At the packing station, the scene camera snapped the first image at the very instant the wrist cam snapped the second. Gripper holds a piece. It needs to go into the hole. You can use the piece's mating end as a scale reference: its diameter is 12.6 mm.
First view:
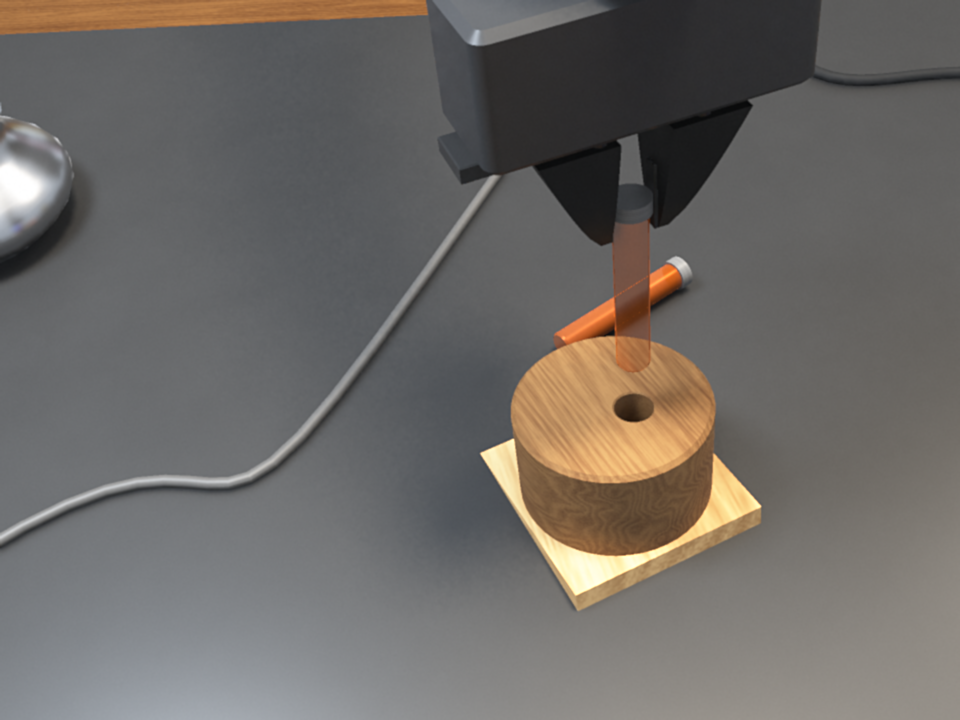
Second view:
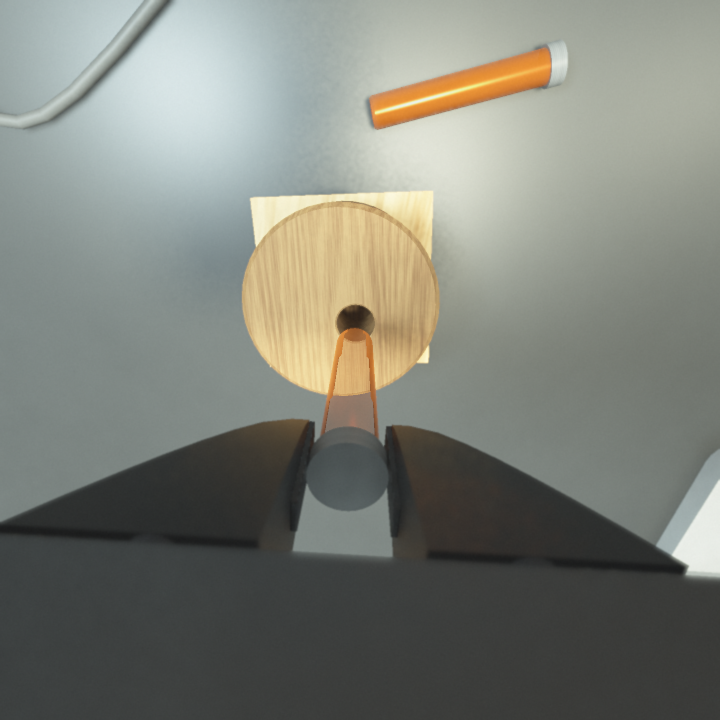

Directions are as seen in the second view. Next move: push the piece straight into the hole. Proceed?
Yes. It's lined up and straight, so guide it straight in.
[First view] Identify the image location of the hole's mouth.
(633, 406)
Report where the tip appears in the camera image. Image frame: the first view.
(633, 361)
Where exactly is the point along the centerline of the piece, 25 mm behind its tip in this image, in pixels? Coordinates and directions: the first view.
(632, 311)
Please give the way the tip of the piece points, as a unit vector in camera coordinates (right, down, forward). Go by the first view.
[0.11, 0.72, 0.68]
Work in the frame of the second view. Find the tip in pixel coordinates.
(354, 344)
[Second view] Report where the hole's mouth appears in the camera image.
(355, 323)
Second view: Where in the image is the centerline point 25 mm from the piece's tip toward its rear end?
(353, 372)
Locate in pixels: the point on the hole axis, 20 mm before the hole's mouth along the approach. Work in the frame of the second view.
(354, 339)
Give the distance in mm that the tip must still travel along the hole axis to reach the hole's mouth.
24.5 mm
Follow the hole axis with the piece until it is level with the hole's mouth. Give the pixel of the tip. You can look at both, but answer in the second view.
(355, 324)
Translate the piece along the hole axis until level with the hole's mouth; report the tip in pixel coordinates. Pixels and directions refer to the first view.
(634, 407)
